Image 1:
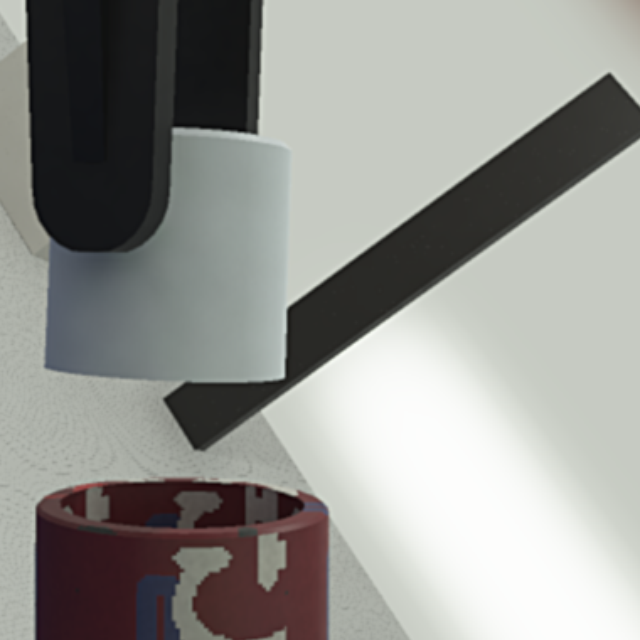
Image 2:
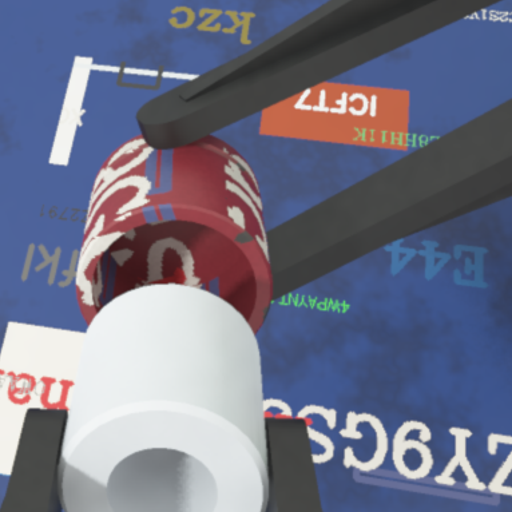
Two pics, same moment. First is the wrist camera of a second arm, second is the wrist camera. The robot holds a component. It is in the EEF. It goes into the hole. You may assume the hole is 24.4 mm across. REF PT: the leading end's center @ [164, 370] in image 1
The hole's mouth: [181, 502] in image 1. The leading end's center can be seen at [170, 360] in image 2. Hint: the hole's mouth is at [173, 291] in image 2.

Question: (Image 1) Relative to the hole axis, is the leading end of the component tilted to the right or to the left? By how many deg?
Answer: Left, 2 deg

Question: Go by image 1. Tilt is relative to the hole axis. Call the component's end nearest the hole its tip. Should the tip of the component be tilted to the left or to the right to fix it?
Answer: The tip should be tilted to the right.

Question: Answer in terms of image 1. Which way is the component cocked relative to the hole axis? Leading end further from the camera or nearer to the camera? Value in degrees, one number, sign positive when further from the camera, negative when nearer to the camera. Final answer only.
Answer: -1

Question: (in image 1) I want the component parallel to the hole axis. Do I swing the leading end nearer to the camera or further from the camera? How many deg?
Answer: Further, 1 deg

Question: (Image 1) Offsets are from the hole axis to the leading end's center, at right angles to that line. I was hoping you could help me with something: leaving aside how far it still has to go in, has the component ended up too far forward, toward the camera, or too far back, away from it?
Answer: back
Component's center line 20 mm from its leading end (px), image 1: [171, 173]
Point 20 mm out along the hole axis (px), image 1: [182, 301]
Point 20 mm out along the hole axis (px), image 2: [171, 384]
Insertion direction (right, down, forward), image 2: [0.03, -0.36, 0.93]
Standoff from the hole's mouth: 13.0 mm
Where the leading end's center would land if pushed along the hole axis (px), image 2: [172, 302]
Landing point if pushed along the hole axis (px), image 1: [163, 500]
